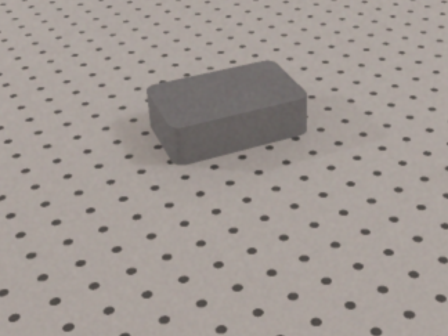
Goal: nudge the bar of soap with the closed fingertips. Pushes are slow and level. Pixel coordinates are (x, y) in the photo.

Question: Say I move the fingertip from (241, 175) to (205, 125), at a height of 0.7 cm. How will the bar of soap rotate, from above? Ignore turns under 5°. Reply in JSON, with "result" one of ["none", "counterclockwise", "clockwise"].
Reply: {"result": "clockwise"}
